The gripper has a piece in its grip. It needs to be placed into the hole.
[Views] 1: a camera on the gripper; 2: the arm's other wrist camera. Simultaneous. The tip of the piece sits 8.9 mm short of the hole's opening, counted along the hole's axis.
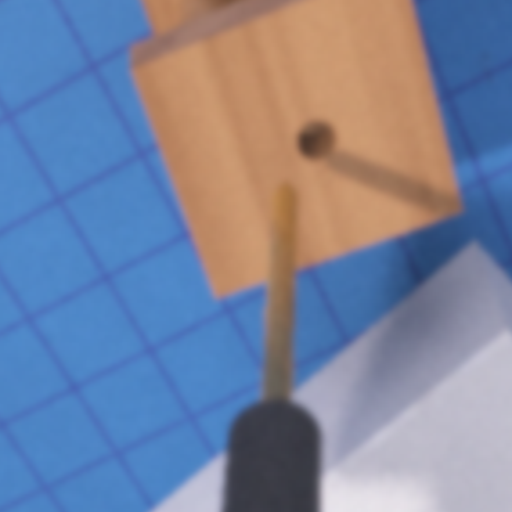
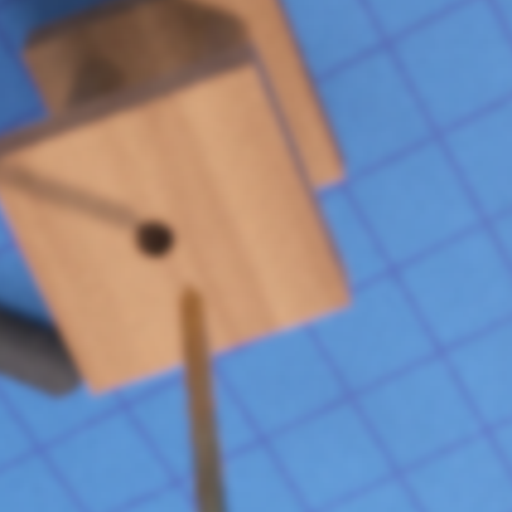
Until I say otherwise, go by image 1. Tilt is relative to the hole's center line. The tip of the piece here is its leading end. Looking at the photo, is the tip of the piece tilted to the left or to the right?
To the right.
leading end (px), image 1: (286, 182)
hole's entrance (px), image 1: (316, 140)
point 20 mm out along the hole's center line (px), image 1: (338, 240)
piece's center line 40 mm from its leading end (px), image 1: (274, 436)
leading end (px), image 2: (189, 285)
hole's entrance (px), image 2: (154, 239)
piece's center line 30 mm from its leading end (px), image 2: (209, 482)
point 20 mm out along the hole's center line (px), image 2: (137, 351)
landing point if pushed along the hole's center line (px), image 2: (194, 238)
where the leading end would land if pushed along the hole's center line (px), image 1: (278, 141)
